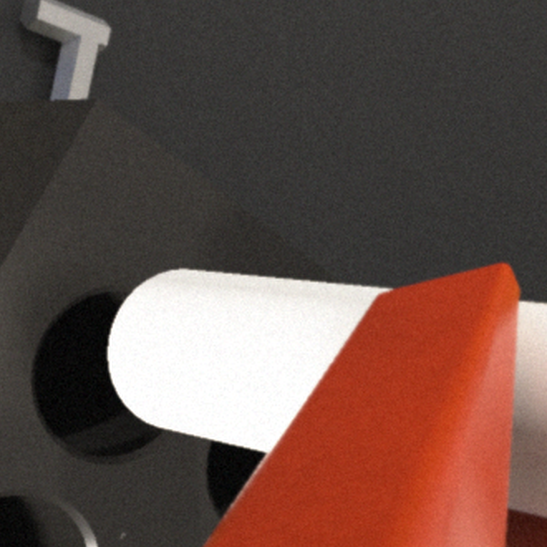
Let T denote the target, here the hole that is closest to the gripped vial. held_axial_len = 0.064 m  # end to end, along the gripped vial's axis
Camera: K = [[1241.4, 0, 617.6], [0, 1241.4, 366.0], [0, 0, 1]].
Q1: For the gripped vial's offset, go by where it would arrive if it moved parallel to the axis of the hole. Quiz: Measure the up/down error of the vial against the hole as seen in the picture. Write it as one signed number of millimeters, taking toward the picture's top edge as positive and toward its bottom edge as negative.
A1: +4.0 mm
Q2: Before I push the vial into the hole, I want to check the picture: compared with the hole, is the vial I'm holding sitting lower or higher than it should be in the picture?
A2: higher
